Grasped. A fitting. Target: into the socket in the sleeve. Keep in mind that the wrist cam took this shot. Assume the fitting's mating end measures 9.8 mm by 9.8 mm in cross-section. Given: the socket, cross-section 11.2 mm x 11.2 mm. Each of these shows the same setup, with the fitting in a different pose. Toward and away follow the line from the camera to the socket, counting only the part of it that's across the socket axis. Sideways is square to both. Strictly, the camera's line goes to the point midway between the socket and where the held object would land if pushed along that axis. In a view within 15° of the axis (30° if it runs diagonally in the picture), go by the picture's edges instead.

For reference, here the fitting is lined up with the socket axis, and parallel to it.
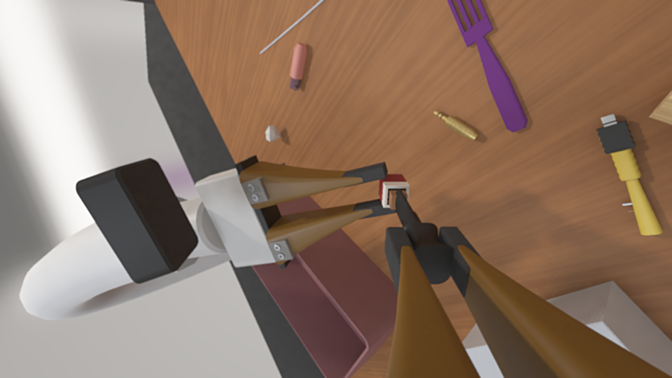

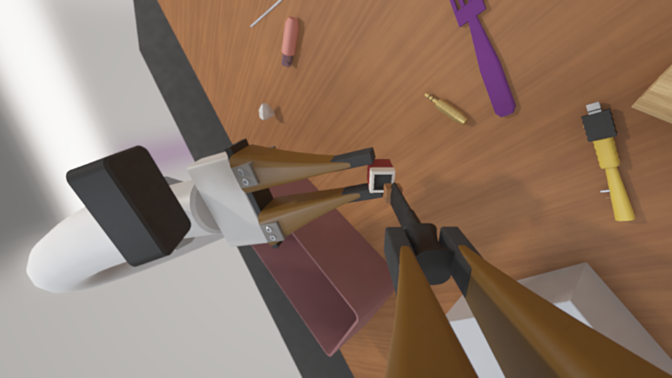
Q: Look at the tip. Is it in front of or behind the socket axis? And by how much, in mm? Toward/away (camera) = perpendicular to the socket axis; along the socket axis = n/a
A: Behind, 2.8 mm
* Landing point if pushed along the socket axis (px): (388, 184)
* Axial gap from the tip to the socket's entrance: 8.1 mm
